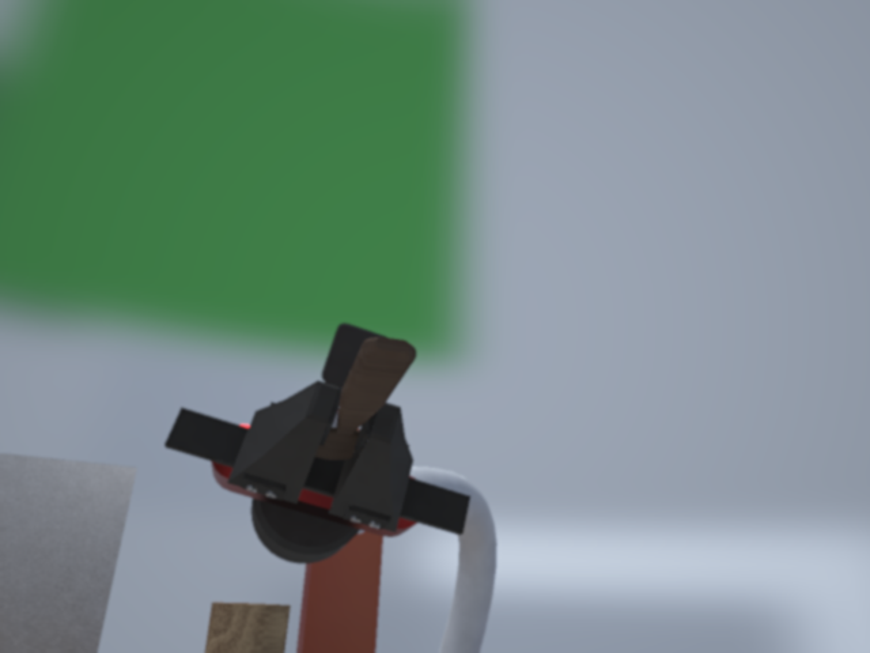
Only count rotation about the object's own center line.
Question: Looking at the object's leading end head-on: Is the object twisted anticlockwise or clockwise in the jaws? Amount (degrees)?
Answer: 12° anticlockwise

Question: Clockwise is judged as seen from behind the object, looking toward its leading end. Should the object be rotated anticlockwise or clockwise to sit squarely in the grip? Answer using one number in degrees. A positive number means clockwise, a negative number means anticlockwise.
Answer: -12
